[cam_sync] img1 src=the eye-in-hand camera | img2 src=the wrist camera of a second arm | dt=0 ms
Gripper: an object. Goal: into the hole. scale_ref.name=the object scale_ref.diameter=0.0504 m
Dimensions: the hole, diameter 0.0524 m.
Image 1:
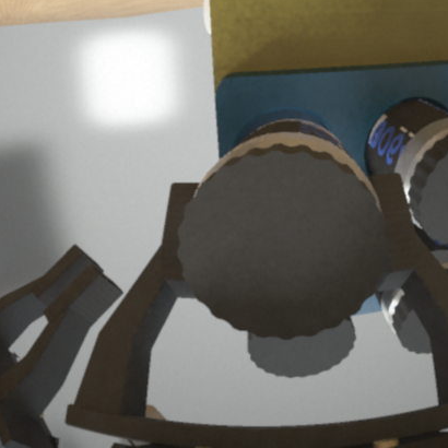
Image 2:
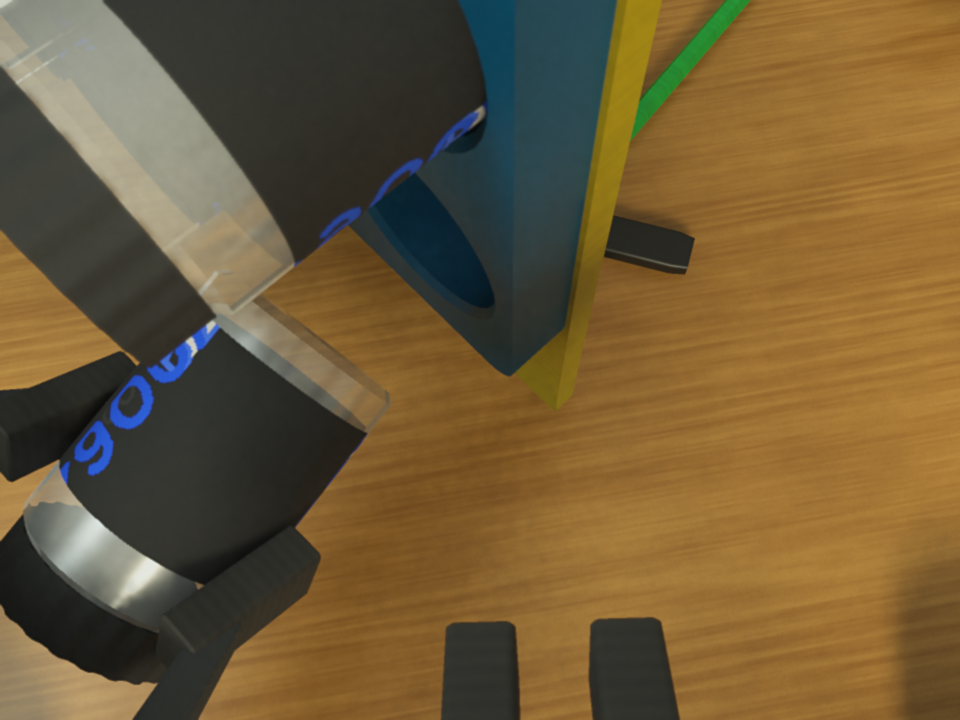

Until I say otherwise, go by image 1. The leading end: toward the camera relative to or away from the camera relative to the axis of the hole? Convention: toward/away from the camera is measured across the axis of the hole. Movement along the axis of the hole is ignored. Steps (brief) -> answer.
Image 1: leading end at (291, 178), hole at (286, 160)
Image 2: leading end at (311, 332), hole at (414, 228)
Let g be the gap along the axis, d the offset away from image 1's camera, and s the offset to the right in image 1
s ≈ -0.4 mm
In image 1 it looks 7.7 mm out along the axis: 0.36 g + 0.93 d = 7.7
In image 2 it looks 34.0 mm out along the axis: 0.96 g - 0.2 d + 0.18 s = 34.0
Solving: g = 34.4 mm, d = -5.1 mm
Answer: Toward
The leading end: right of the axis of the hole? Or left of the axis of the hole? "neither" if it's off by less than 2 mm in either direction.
neither
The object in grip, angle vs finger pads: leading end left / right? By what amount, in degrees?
Right, 4 degrees
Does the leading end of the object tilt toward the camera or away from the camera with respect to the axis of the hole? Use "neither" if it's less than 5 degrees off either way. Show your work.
Leading end at (291, 178)
50 mm back along its center line: (286, 214)
If it were straight, that would be at (310, 241)
The difference has a component of 29.6 px toward the camera
At about 2.8 px/mm, that's 29.6 / 2.8 = 10.6 mm
Its rear end leans asin(10.6 / 50) = 12° that way, so its leading end points away from the camera
Answer: Away
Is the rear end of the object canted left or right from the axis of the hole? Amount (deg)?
Left, 5 degrees
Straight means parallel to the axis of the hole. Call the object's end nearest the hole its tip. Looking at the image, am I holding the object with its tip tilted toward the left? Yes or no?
No
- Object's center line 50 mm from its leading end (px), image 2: (173, 503)
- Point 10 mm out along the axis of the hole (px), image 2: (382, 254)
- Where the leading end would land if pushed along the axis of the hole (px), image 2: (420, 242)
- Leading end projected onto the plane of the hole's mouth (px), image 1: (283, 151)
